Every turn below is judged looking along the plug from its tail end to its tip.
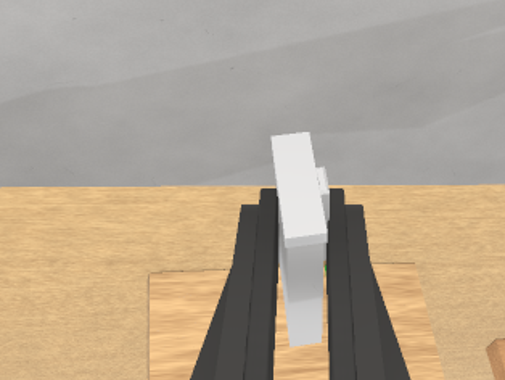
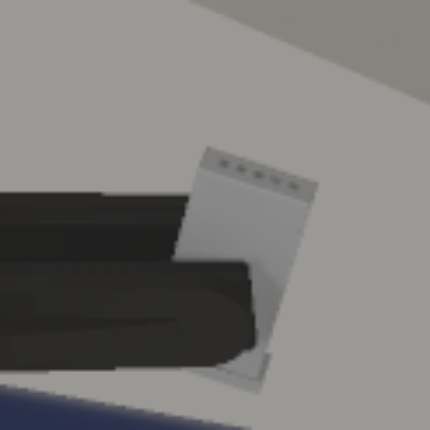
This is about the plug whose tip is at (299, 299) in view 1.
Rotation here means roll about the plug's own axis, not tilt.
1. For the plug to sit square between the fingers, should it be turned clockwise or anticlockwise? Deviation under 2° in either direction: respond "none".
Clockwise
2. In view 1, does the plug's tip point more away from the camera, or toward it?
Away
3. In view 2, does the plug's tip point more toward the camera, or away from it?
Toward
